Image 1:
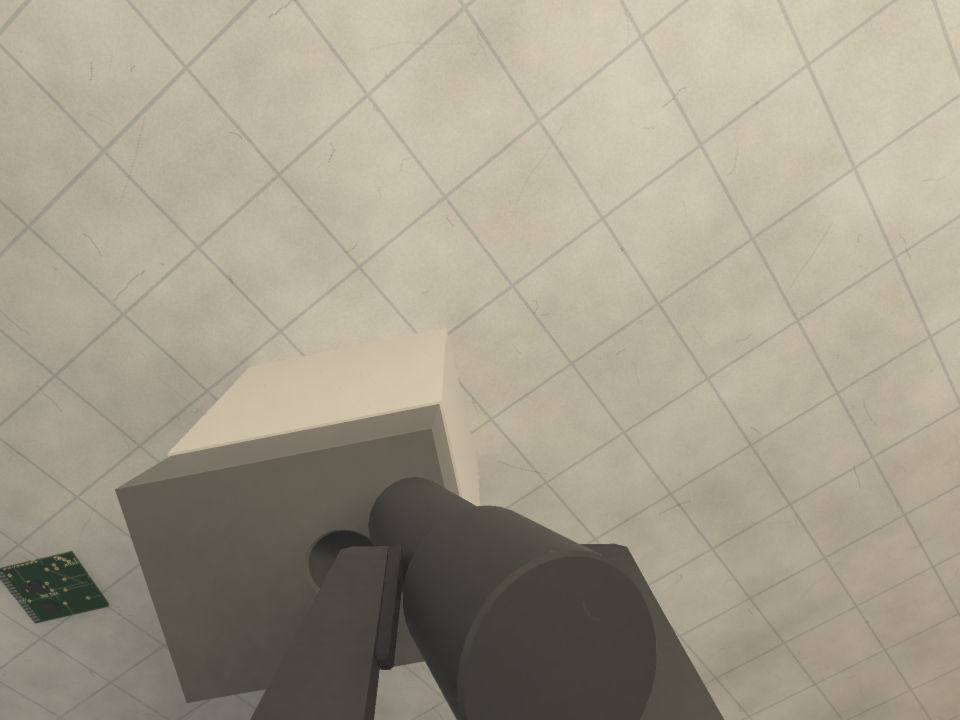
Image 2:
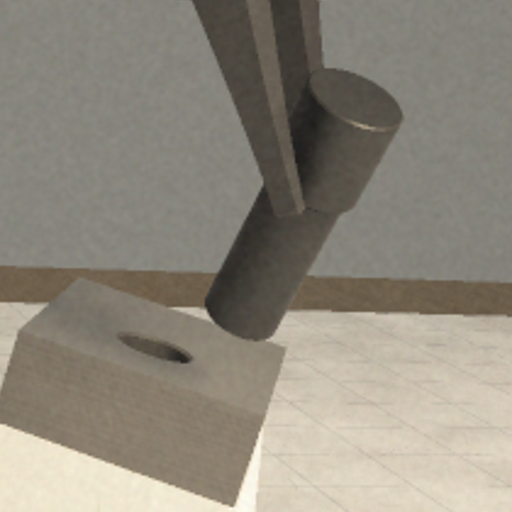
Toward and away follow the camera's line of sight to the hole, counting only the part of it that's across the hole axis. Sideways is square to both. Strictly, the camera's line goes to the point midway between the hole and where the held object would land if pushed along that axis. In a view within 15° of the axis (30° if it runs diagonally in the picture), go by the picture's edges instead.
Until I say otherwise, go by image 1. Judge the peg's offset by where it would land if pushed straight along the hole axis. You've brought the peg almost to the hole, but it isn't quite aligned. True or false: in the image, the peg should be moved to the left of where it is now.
True

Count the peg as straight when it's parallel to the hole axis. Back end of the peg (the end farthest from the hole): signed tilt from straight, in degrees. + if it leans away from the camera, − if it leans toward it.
-20°

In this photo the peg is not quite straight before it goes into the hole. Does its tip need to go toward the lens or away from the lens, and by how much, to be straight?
Toward the lens, 20°

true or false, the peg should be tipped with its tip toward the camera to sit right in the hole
true

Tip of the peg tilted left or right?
Left

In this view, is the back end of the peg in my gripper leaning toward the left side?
No

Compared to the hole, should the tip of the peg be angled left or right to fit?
Right.

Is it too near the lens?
Yes

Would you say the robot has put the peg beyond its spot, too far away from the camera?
No
